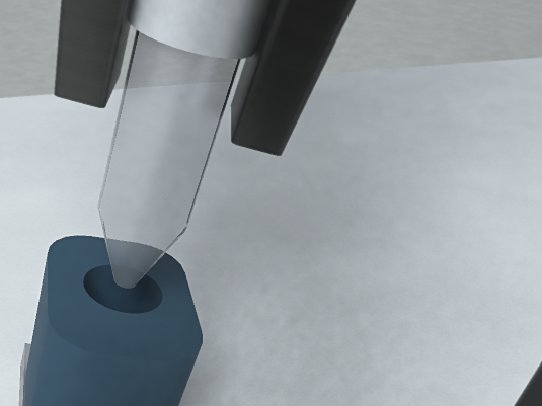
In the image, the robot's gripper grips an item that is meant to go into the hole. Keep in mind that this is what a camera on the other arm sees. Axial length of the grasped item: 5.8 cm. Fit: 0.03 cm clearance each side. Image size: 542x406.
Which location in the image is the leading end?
[124, 281]

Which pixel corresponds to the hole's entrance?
[123, 288]

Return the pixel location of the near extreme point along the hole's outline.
[117, 310]

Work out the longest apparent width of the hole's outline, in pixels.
81

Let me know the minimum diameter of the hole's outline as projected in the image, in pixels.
45

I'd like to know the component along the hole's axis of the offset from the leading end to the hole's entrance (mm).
7

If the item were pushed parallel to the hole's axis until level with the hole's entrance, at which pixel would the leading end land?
[116, 311]

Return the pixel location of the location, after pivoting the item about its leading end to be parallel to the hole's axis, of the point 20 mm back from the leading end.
[150, 187]

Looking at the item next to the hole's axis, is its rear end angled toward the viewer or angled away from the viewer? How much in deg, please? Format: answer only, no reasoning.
0.0°

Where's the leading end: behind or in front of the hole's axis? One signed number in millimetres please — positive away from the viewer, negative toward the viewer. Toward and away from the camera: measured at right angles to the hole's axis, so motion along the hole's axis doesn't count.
-8
